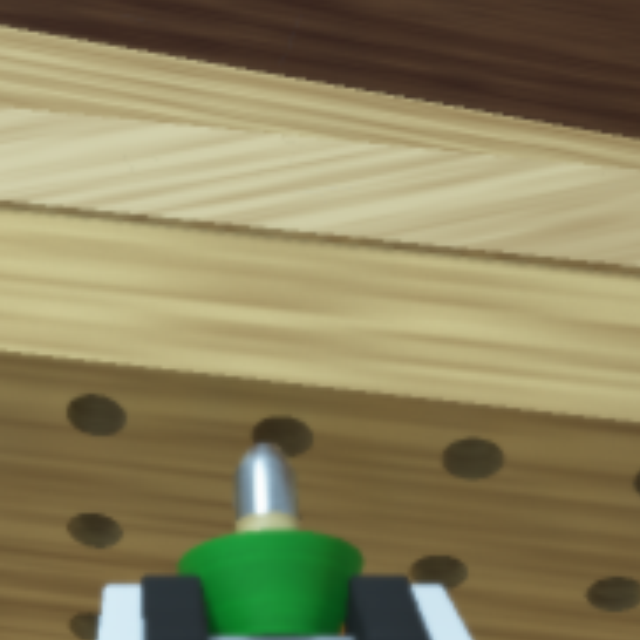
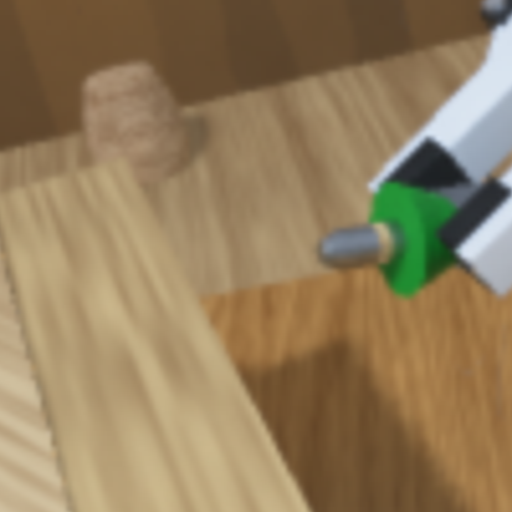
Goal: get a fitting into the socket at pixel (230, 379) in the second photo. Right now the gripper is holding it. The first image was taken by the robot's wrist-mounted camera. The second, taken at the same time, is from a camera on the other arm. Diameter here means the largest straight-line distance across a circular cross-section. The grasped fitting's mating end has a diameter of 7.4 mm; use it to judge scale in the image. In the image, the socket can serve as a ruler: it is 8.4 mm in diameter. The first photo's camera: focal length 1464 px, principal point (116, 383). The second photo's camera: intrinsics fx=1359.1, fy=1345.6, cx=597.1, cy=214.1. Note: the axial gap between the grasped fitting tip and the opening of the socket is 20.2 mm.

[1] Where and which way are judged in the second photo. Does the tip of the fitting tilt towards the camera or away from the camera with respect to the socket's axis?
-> Towards
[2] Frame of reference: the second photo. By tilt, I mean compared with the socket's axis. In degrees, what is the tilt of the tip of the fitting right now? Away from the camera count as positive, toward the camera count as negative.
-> -15°
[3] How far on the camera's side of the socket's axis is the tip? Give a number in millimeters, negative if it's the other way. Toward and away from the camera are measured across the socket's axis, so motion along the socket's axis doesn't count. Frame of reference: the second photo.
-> 12
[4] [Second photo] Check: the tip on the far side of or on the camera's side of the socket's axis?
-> Camera's side
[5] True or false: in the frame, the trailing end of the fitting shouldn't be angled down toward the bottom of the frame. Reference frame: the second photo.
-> True
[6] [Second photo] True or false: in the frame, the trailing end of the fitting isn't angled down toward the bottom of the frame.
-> False
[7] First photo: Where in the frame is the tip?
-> (263, 451)
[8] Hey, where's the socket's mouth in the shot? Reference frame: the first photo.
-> (282, 437)
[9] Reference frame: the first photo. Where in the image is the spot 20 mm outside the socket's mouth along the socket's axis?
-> (272, 553)
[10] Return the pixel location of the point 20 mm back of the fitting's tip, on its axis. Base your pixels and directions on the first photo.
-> (272, 613)
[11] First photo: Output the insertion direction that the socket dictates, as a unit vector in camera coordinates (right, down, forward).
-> [0.14, -0.71, 0.69]
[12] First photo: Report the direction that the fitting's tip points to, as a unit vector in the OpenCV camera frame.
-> [0.00, -0.87, 0.49]
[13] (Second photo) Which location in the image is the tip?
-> (320, 253)
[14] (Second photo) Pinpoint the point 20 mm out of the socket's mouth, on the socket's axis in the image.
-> (339, 338)
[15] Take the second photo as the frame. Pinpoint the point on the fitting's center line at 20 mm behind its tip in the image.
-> (424, 235)
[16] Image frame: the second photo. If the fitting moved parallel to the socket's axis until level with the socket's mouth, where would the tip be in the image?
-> (204, 293)
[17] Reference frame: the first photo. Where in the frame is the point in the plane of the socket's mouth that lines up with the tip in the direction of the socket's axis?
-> (274, 332)
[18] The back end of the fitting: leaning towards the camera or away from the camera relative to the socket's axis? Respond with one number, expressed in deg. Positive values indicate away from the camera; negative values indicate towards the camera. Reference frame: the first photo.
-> 15
